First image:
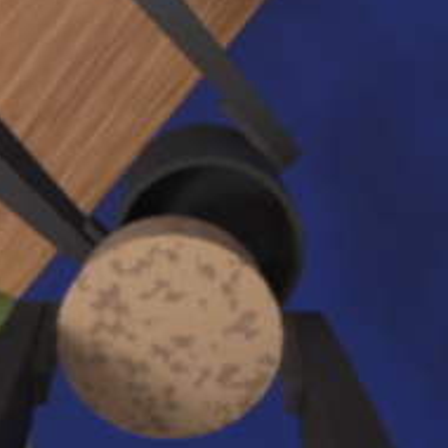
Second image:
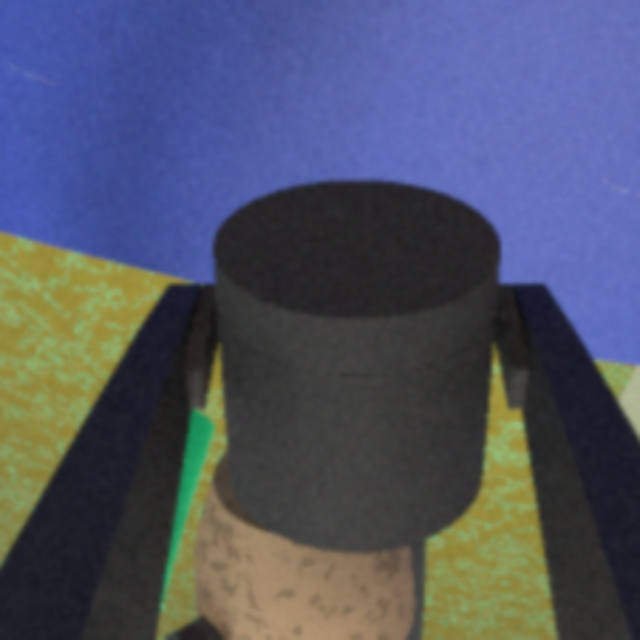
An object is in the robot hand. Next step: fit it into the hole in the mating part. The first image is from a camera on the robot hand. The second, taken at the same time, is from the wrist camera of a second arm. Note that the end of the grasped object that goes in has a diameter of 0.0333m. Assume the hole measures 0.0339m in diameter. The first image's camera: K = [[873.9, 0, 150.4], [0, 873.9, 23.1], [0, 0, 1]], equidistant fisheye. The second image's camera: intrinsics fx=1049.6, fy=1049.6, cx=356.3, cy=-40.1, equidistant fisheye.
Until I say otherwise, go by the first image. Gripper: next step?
Shift the object 7 mm right and 5 mm towards the camera. Then push it straight in.
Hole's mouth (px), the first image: [206, 252]
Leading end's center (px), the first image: [172, 280]
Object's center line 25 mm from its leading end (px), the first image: [169, 332]
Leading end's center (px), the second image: [299, 476]
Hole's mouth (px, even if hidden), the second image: [356, 465]
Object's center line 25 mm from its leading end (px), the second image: [304, 587]
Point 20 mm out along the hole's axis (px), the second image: [356, 557]
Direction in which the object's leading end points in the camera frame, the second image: [0.00, -0.97, -0.23]
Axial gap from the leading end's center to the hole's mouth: 2 mm
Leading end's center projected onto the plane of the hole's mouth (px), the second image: [299, 467]
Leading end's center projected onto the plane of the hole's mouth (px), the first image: [172, 277]
